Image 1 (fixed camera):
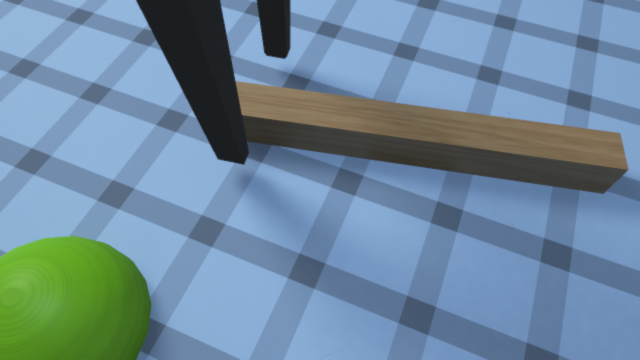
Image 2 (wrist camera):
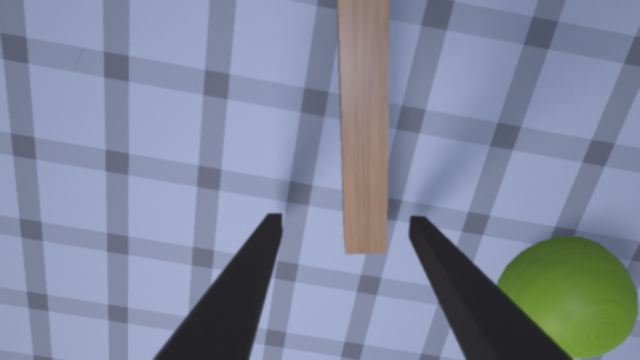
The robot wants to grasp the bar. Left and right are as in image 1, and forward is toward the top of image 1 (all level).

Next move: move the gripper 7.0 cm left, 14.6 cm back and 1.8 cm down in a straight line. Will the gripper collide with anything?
Yes
